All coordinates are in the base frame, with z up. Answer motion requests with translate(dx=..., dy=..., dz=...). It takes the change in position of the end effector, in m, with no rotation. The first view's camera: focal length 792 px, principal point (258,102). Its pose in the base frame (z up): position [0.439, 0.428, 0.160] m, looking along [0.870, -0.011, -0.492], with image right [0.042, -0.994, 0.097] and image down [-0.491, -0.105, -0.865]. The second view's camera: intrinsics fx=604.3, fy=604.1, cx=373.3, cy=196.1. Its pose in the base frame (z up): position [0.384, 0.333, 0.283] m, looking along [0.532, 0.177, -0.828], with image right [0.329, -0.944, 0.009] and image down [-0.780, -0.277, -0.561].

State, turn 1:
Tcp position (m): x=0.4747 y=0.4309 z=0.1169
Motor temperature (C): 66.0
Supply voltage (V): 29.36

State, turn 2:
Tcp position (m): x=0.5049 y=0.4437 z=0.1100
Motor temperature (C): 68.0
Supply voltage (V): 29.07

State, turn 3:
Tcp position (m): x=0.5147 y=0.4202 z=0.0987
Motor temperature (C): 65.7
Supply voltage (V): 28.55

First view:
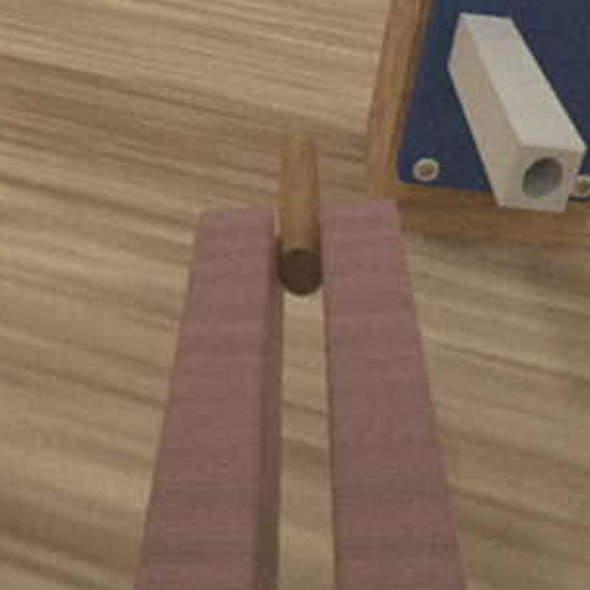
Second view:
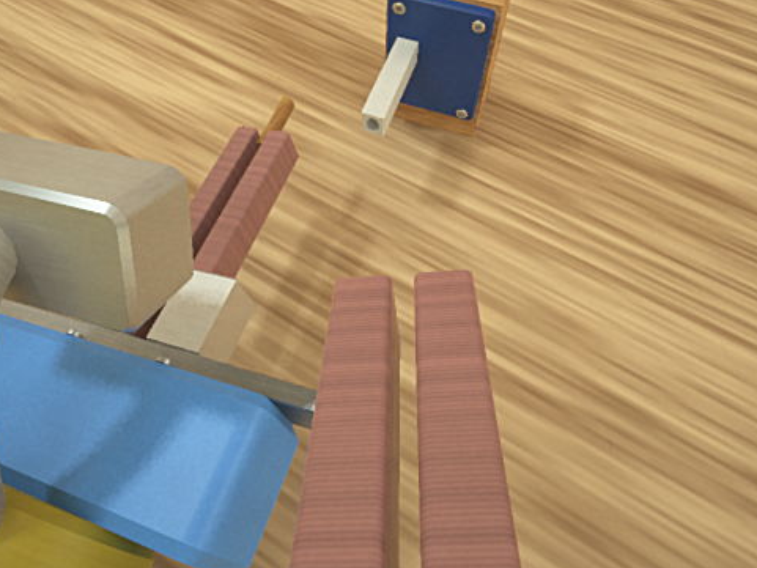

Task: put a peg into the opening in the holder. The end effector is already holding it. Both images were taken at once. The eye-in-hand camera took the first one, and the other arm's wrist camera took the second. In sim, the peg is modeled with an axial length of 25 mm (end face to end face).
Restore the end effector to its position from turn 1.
translate(dx=-0.0400, dy=0.0107, dz=0.0182)
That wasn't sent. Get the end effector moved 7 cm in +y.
translate(dx=0.0000, dy=0.0700, dz=0.0000)
